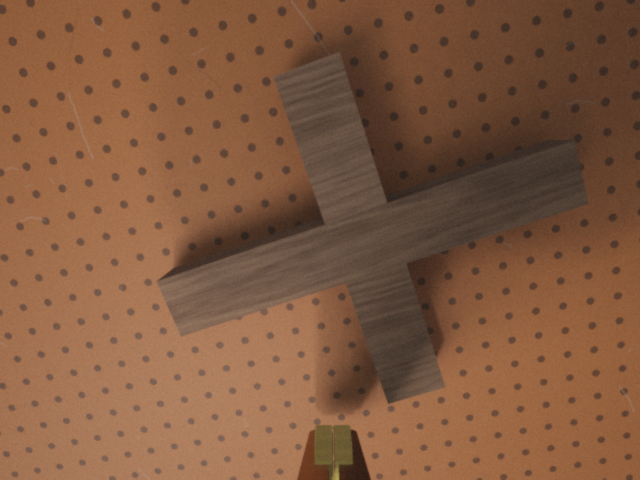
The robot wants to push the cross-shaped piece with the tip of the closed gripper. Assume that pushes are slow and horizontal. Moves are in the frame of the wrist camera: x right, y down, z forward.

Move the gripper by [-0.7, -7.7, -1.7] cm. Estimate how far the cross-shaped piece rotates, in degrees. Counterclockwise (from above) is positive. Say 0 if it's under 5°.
-23
